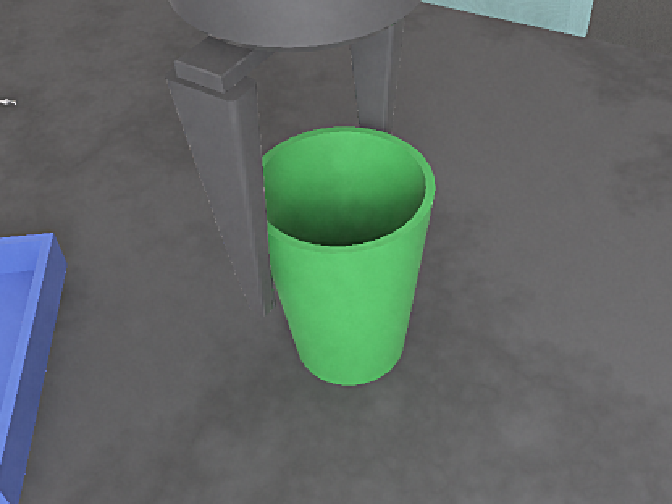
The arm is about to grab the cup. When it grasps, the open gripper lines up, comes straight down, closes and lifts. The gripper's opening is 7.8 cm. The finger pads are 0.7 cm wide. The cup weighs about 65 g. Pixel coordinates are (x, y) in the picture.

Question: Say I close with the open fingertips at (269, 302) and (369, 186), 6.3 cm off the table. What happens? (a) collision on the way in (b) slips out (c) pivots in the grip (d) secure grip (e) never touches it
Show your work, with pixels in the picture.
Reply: Way in: clear.
The fingers overlap it by 3.7 cm from their tips.
Width at the pads: 6.8 cm
Once gripped, the pads press on it about 10° from head-on.
Weight: about 65 g
Center of mass: (346, 273), 1.1 cm horizontally from the middle of where it's gripped
The pads can hold that.
Answer: d
